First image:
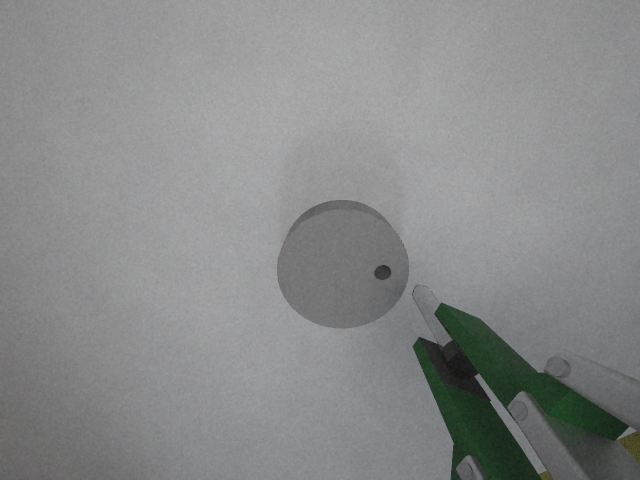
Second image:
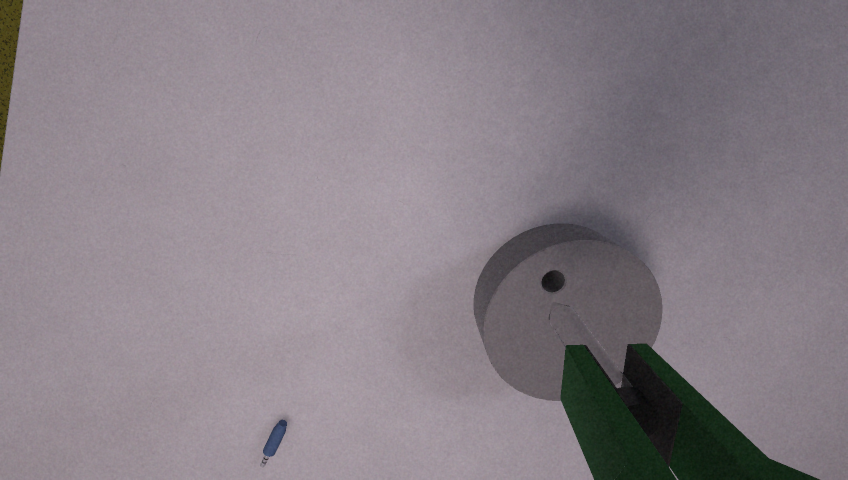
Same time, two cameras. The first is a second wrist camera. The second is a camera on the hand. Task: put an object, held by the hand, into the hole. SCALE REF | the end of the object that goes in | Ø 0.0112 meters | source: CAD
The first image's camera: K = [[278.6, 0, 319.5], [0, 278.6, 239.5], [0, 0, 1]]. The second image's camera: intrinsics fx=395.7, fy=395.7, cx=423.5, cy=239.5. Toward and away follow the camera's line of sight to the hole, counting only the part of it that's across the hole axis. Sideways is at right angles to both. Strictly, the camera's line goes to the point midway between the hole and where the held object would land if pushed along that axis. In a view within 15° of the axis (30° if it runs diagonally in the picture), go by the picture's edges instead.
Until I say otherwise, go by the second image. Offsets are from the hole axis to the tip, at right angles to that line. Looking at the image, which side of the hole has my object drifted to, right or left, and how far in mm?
Left, 15.1 mm
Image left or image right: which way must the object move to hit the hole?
Image right
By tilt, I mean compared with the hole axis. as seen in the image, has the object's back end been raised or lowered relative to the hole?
it's been lowered.
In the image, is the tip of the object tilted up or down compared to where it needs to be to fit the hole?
up
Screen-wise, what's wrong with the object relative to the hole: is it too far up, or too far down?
It's too far up on the screen.
